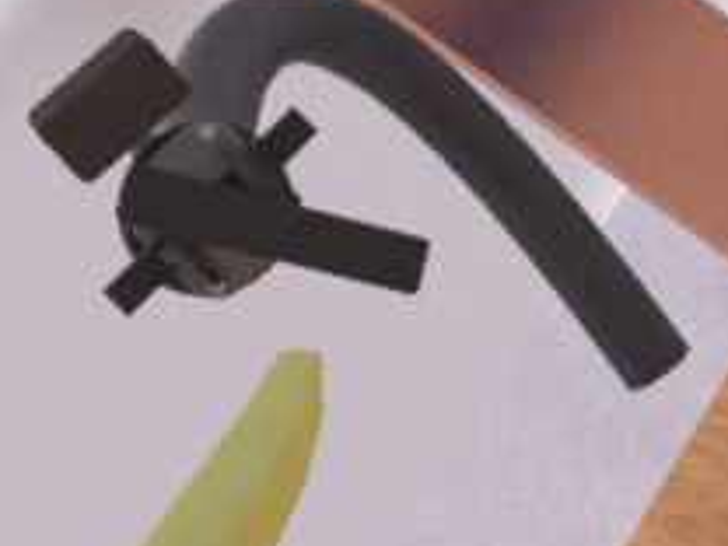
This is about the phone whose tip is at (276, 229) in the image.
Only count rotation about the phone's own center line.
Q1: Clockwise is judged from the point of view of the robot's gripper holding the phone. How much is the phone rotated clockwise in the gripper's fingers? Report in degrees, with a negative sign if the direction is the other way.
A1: 31
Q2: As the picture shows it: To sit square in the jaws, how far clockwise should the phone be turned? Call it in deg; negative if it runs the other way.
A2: 31
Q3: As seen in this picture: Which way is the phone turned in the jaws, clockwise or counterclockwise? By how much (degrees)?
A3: 31° counterclockwise
